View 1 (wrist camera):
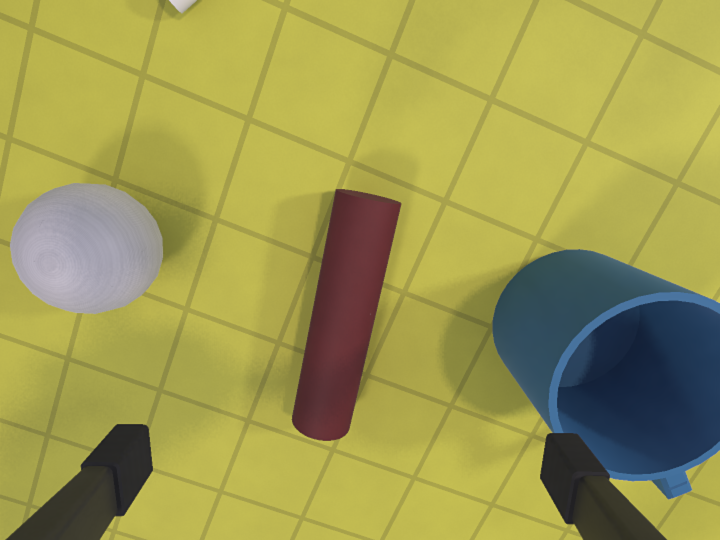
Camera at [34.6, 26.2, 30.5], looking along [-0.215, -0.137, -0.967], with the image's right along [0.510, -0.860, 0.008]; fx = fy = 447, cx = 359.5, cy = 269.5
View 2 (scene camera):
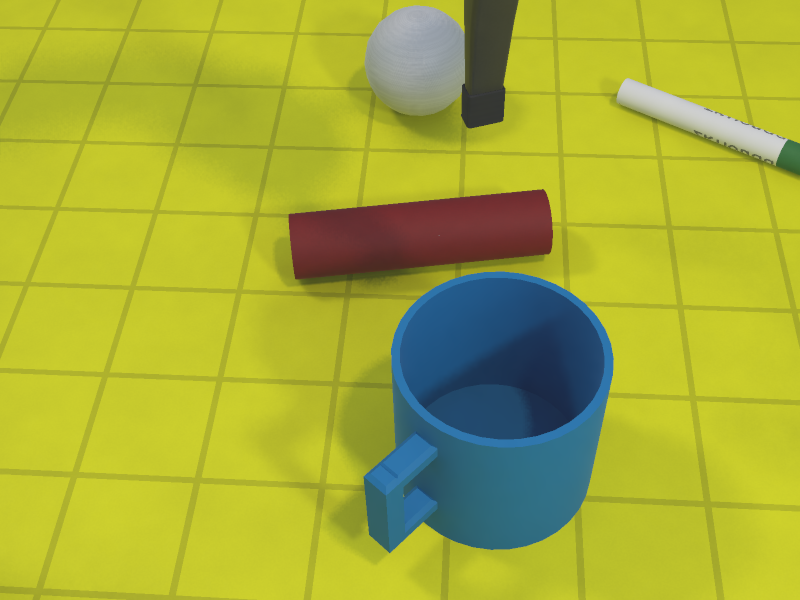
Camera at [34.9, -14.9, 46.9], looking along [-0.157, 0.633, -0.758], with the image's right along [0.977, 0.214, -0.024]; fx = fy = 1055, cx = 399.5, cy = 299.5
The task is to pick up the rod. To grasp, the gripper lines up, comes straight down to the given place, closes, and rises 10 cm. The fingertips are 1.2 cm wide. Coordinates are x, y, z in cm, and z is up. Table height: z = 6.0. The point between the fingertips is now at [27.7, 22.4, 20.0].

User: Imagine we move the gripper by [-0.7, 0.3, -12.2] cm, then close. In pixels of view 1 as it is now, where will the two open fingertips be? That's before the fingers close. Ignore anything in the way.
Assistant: [242, 310] and [439, 315]

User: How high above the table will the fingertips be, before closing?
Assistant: 1.8 cm

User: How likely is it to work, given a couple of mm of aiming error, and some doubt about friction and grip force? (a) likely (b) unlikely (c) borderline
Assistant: c

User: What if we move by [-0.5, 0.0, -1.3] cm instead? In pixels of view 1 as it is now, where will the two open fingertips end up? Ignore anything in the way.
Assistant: [164, 432] and [514, 439]

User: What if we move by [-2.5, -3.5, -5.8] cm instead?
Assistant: [266, 440] and [519, 445]
